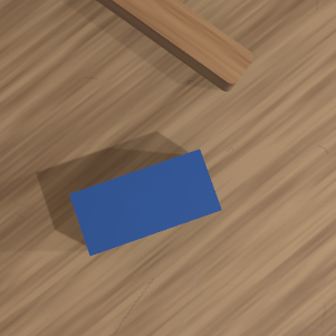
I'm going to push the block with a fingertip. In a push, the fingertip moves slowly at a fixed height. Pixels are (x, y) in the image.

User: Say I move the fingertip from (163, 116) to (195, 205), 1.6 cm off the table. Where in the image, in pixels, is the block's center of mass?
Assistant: (145, 202)

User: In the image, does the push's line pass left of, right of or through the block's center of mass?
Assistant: Right of it

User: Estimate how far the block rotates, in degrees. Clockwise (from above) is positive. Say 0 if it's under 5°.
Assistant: 48
